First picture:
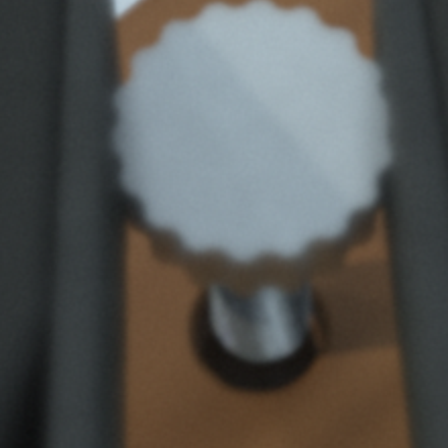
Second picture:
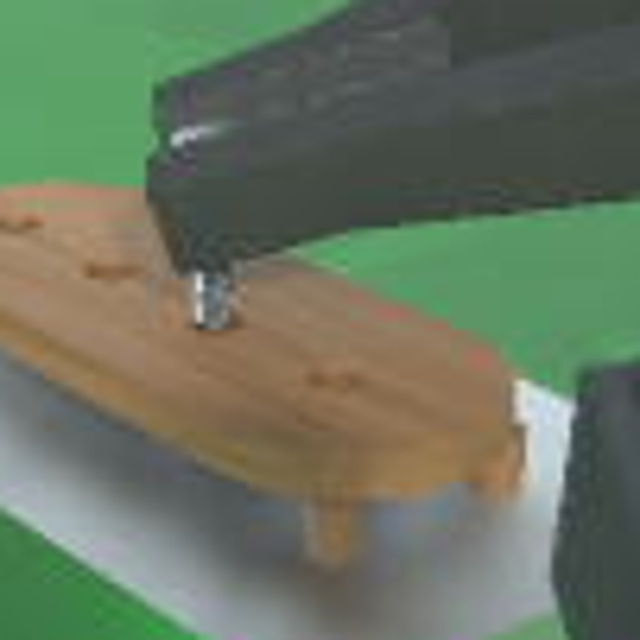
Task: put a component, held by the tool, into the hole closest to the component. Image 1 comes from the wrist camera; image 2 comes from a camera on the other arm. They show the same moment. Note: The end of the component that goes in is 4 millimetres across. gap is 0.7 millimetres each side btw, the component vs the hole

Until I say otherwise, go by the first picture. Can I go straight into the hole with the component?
Yes. It's lined up and straight, so slide it straight in.

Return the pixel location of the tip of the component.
(261, 317)

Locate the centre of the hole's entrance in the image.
(259, 328)

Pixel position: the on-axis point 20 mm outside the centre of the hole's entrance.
(260, 113)

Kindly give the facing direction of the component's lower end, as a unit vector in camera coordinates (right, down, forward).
[0.09, 0.48, 0.87]

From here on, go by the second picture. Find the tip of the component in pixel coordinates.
(212, 318)

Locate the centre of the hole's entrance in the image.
(216, 321)

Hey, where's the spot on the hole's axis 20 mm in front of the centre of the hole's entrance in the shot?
(220, 132)

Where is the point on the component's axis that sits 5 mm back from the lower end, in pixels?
(214, 273)

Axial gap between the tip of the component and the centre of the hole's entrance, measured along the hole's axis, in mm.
0.2 mm

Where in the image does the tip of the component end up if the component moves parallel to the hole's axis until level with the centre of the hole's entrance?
(212, 320)

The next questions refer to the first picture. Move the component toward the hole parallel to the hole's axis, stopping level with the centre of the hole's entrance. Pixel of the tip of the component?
(261, 319)
